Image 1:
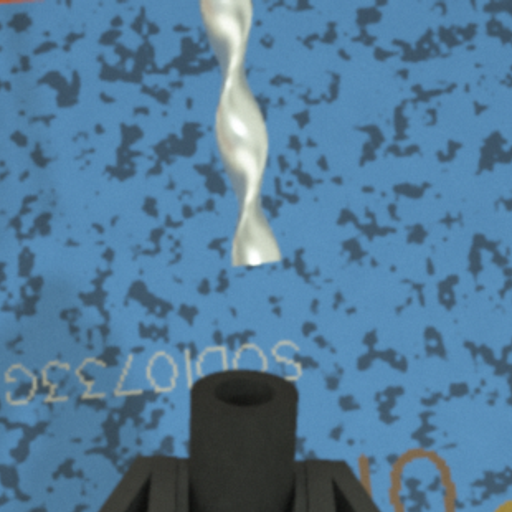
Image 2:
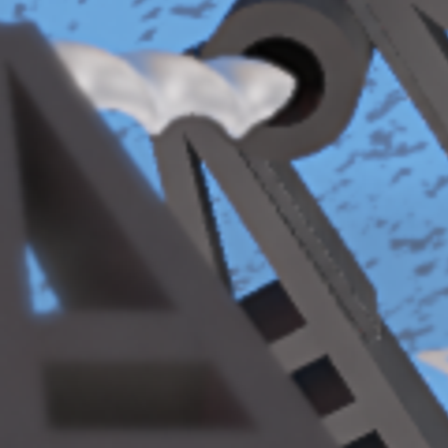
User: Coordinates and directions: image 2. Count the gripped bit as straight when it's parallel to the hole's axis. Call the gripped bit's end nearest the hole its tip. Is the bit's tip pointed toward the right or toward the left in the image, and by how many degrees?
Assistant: Toward the right, 17°
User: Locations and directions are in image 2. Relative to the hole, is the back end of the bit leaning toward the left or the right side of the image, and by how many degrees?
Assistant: Toward the left side, 17 degrees
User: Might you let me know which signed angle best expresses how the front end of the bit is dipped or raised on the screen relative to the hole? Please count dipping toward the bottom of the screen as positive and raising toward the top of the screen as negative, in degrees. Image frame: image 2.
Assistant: +11°
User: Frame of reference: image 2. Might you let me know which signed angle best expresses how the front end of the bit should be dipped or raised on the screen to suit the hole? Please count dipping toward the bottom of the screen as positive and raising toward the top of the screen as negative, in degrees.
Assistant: -11°
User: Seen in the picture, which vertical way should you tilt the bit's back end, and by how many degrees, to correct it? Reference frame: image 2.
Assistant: Down, 11°
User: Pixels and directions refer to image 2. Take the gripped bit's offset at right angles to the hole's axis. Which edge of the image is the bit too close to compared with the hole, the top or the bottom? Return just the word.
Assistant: top
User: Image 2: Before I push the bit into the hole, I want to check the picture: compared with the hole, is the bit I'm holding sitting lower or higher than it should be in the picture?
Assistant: higher
